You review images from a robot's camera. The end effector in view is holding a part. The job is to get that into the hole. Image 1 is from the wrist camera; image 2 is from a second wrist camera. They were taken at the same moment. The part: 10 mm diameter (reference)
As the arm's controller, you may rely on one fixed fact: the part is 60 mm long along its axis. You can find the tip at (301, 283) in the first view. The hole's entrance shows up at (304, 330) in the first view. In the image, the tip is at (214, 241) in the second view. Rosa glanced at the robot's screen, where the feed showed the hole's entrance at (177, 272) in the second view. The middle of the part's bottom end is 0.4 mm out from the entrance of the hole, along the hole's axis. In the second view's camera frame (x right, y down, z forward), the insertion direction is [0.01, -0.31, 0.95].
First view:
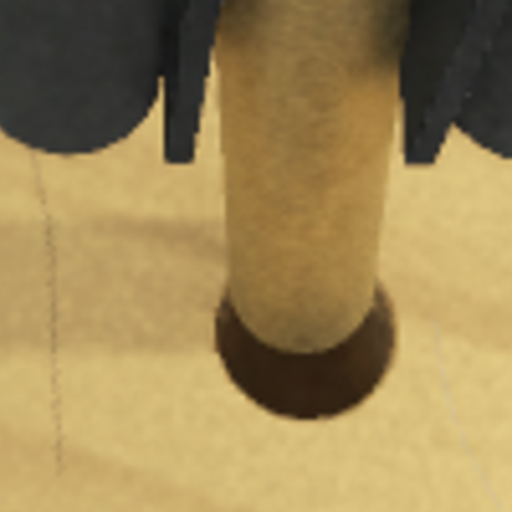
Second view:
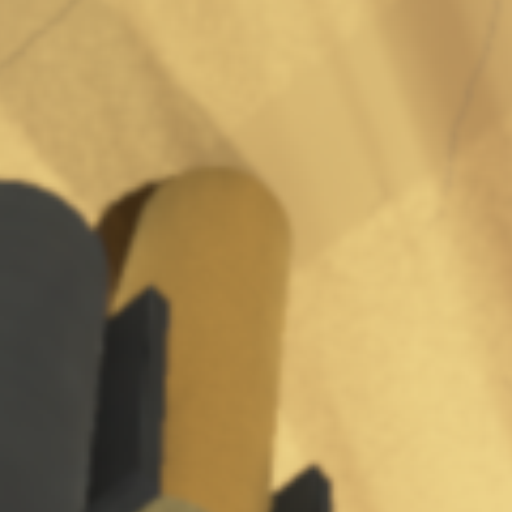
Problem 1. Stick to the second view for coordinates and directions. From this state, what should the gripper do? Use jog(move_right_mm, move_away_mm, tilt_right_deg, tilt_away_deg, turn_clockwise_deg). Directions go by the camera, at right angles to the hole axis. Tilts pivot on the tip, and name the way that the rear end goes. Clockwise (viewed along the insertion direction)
jog(-2.2, 2.4, 2, 3, 0)
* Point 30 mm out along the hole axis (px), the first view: (342, 181)
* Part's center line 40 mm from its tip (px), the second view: (175, 447)
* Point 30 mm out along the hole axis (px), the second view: (158, 448)
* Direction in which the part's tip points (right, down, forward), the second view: [0.03, -0.26, 0.96]
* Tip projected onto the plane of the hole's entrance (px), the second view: (214, 239)
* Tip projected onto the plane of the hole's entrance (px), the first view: (300, 285)

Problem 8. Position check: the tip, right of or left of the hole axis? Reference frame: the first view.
Left

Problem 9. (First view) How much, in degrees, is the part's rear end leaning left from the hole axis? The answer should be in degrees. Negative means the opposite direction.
3

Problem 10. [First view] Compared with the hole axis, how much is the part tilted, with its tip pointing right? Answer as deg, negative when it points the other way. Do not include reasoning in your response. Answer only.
3
